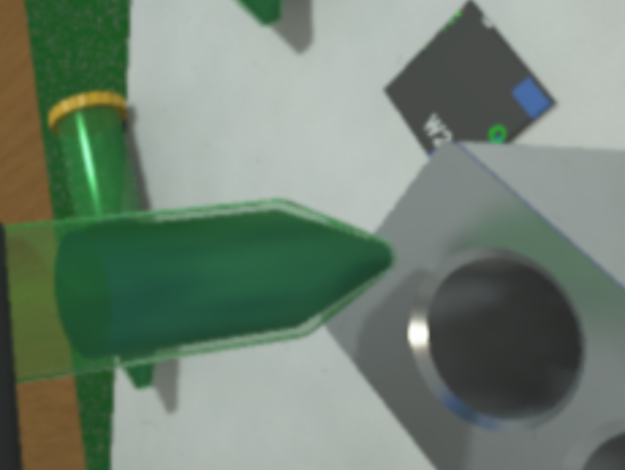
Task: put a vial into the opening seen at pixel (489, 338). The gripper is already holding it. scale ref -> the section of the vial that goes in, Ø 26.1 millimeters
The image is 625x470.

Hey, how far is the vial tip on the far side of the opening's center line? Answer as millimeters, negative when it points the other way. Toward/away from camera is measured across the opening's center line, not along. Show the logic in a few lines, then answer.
Tip at (384, 255), opening at (489, 338)
Gap along the axis ≈ 10.4 mm
Pushed straight in, it lands at (422, 254)
Its miss has a component of 57.0 px farther from the camera
Scale that way ≈ 4.74 px/mm
Offset = 57.0 / 4.74 = 12.0 mm
Answer: 12.0
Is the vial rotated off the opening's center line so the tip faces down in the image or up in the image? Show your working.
Tip at (384, 255)
50 mm back along its center line: (156, 284)
If it were straight, that would be at (169, 260)
The difference has a component of 22.7 px down in the image
At about 5.77 px/mm, that's 22.7 / 5.77 = 3.9 mm
Its rear end leans asin(3.9 / 50) = 4° that way, so its tip points up in the image
Answer: up
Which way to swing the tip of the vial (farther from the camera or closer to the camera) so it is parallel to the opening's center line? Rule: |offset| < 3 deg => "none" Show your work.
Tip at (384, 255)
50 mm back along its center line: (156, 284)
If it were straight, that would be at (169, 260)
The difference has a component of 16.5 px farther from the camera
At about 3.45 px/mm, that's 16.5 / 3.45 = 4.8 mm
Its rear end leans asin(4.8 / 50) = 6° that way, so its tip points closer to the camera
Answer: farther
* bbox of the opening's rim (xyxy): [419, 258, 573, 421]
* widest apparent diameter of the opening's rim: 169 px
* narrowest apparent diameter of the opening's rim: 147 px
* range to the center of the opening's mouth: 18.7 cm
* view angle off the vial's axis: 47 deg
